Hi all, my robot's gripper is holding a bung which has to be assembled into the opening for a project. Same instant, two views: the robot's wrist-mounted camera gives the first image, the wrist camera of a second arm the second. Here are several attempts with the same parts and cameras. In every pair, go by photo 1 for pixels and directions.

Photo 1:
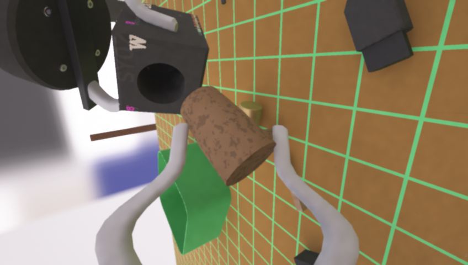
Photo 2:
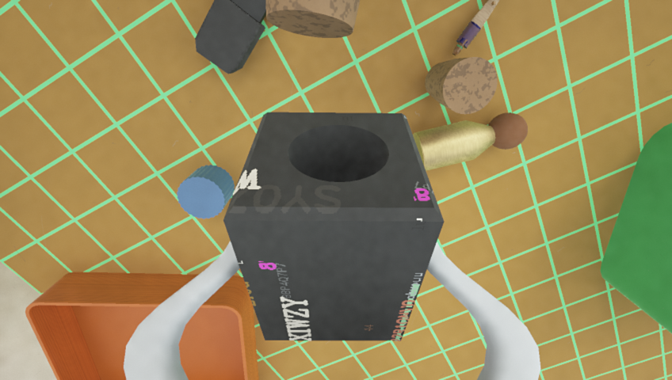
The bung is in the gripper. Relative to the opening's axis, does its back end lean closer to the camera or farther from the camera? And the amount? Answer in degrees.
farther, 12°

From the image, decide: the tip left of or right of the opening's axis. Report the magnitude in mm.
right, 19.5 mm
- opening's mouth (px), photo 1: (162, 85)
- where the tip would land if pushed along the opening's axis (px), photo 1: (194, 77)
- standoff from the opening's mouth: 27.0 mm

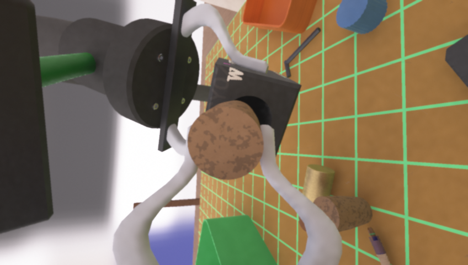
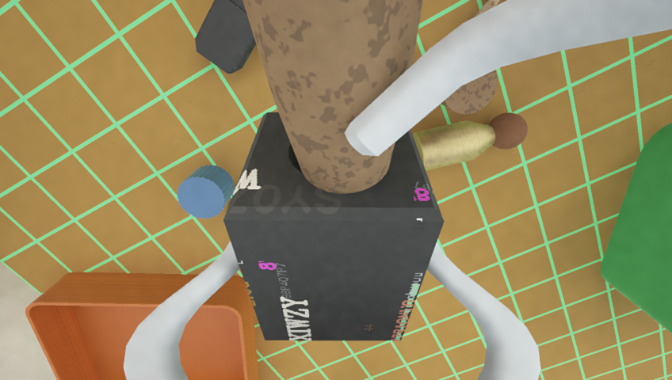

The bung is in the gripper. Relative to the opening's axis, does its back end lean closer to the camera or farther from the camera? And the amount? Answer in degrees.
closer, 8°

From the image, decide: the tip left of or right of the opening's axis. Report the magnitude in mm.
left, 7.2 mm
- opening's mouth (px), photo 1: (247, 119)
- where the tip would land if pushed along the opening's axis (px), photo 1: (235, 119)
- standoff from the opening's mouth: 2.2 mm

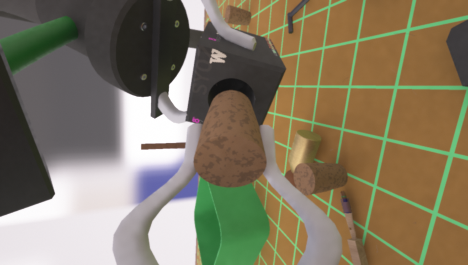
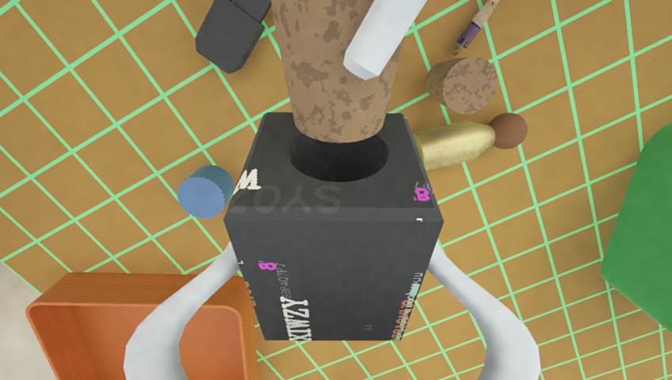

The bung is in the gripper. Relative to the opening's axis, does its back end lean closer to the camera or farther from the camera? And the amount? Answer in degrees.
0°

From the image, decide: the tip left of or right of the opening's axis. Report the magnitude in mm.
0.0 mm
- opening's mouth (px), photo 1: (231, 100)
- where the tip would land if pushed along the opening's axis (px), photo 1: (231, 100)
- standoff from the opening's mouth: 9.6 mm

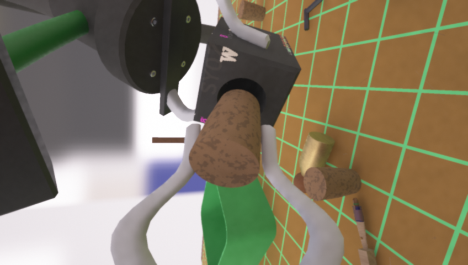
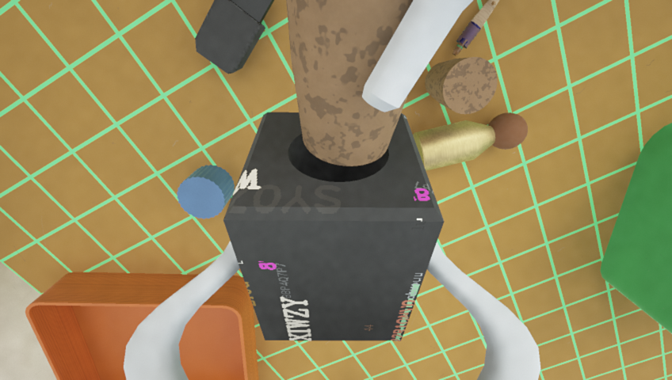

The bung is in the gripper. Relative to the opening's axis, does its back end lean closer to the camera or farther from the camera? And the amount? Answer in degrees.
farther, 2°

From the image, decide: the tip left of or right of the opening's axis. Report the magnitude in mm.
left, 1.2 mm
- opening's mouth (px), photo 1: (241, 101)
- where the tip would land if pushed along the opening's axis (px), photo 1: (239, 103)
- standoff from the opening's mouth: 4.6 mm

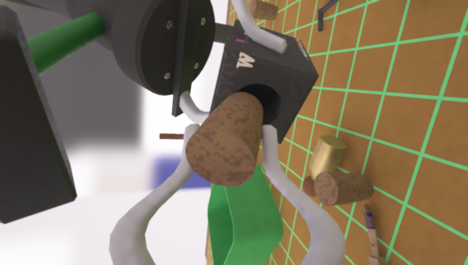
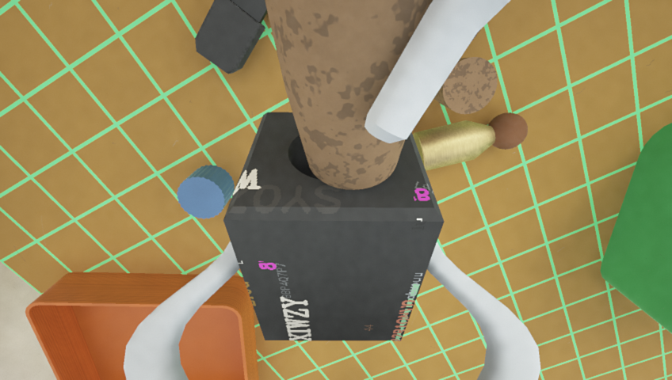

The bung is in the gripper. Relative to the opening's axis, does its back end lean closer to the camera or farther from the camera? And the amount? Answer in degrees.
closer, 5°

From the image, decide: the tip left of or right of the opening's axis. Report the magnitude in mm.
left, 7.4 mm
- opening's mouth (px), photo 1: (256, 106)
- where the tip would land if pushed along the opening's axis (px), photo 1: (243, 108)
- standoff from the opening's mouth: 3.1 mm

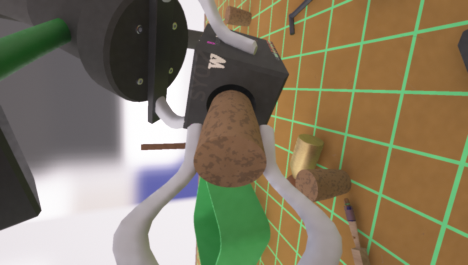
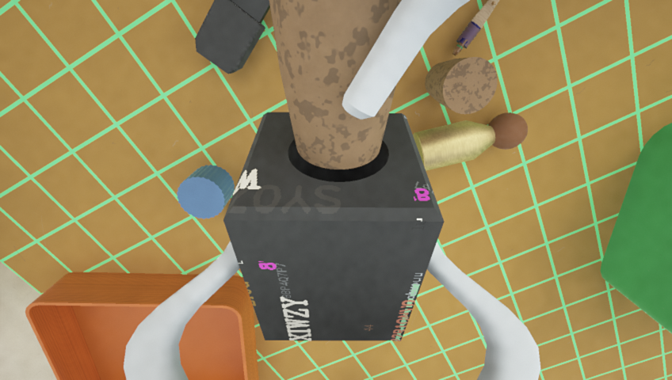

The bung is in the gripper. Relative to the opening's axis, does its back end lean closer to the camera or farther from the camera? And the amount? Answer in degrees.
0°

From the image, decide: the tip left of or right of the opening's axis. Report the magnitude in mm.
right, 0.1 mm
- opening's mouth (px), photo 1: (231, 107)
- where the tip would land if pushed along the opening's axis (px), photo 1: (231, 107)
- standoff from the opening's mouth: 1.9 mm
